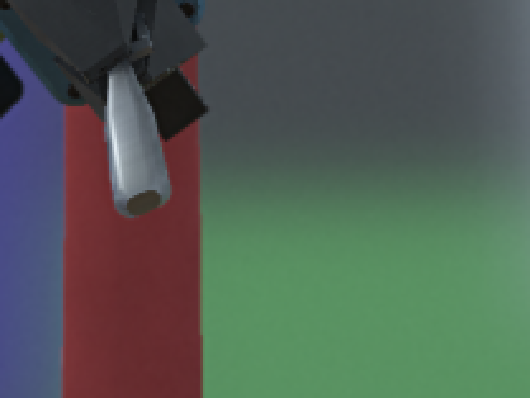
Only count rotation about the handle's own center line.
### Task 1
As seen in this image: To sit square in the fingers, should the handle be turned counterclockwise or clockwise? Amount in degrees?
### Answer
11.8° counterclockwise
